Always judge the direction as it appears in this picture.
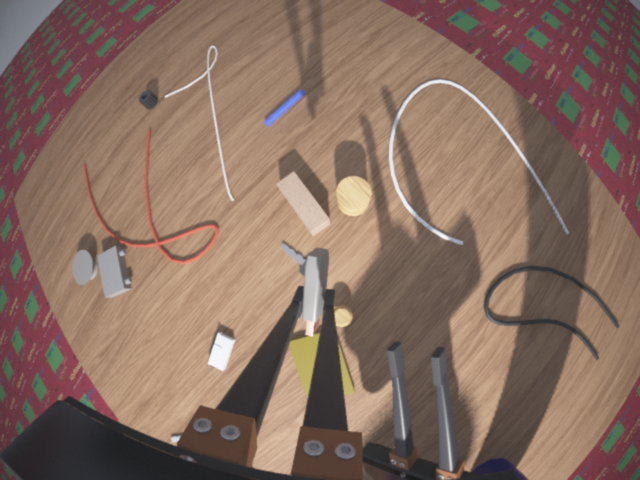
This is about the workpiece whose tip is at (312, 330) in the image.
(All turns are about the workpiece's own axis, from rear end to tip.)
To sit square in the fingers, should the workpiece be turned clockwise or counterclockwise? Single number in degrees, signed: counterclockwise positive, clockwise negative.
13
